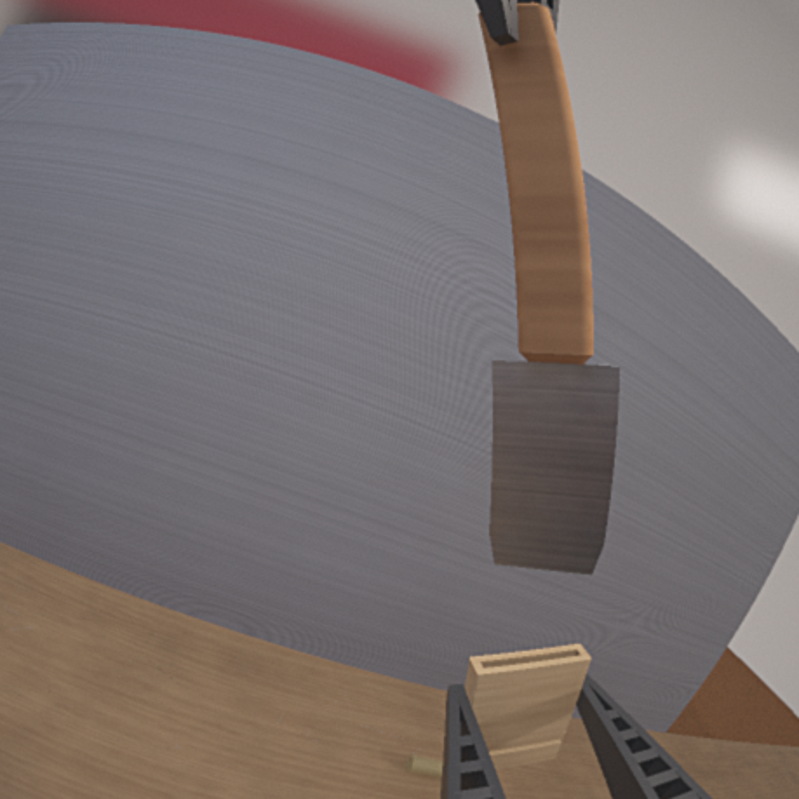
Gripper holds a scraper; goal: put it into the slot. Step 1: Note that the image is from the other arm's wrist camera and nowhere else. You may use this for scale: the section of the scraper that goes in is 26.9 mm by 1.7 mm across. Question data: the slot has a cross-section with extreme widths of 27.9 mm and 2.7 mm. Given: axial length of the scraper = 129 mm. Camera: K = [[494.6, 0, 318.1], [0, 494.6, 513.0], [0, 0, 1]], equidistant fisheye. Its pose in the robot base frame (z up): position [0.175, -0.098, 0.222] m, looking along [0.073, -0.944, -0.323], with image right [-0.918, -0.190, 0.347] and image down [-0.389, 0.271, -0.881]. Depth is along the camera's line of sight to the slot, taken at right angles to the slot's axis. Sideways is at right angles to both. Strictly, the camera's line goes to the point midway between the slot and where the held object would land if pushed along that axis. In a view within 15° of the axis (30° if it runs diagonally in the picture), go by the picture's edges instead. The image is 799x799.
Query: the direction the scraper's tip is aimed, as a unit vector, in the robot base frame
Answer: [-0.41, -0.11, -0.90]
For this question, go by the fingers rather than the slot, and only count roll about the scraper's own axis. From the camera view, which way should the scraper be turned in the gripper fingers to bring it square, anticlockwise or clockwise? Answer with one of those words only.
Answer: clockwise
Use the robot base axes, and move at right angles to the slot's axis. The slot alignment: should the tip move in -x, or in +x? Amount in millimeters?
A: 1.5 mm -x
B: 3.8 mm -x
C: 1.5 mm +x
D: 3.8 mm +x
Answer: A
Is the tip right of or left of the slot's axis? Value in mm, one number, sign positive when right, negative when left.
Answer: -2.3
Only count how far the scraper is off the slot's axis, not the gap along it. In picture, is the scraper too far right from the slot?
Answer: No
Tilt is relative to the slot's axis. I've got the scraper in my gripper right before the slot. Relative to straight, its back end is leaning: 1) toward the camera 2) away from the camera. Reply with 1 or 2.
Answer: 1
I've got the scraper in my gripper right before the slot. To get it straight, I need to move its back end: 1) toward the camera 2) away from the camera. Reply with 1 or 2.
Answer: 2
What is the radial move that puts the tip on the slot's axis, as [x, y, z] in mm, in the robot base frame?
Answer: [-1.5, 2.7, 0.3]
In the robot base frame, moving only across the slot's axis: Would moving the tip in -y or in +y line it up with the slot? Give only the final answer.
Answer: +y
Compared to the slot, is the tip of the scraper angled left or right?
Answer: Right.
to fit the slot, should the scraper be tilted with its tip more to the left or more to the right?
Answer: left
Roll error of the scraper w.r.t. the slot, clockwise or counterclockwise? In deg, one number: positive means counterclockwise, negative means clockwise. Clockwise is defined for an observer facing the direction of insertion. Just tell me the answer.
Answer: -28
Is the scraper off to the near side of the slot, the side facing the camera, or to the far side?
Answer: far
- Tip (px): (543, 569)
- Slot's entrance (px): (532, 658)
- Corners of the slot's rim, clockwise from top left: (479, 661), (576, 649), (581, 655), (483, 668)
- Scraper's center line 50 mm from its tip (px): (555, 346)
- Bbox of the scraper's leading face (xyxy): [494, 562, 591, 575]
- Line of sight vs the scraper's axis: 62°
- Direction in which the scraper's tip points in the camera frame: [0.09, 0.93, 0.36]
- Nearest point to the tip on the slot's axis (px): (551, 574)
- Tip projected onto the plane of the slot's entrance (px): (525, 652)
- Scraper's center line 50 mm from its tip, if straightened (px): (569, 347)
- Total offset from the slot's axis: 3.1 mm
